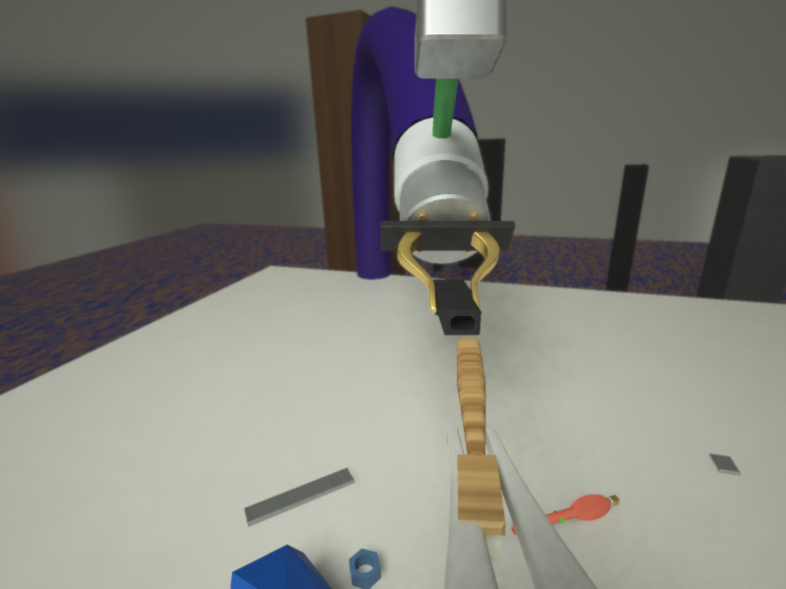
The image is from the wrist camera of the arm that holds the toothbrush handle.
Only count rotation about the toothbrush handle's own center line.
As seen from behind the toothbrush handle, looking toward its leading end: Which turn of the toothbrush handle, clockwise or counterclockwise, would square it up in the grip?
Clockwise
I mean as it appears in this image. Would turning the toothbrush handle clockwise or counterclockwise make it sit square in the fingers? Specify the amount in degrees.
Clockwise, 4.7 degrees
